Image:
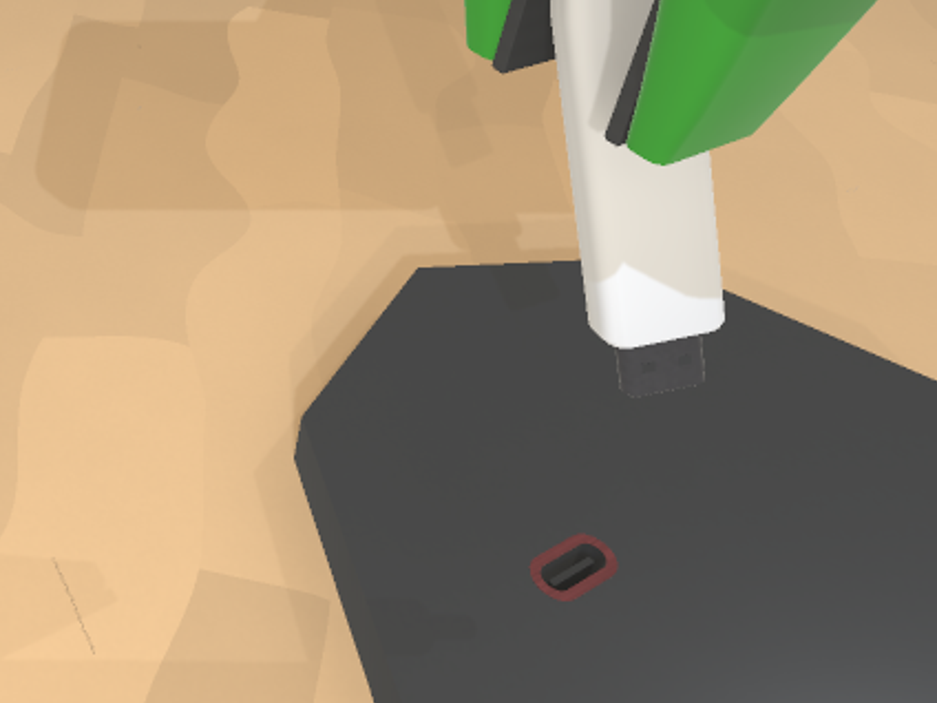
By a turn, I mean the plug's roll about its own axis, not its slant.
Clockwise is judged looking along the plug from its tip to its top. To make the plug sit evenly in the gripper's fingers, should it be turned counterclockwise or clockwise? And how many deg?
23° clockwise

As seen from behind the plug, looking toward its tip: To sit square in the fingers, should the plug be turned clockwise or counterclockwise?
counterclockwise

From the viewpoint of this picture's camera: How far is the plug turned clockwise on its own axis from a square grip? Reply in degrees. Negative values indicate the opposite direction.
23
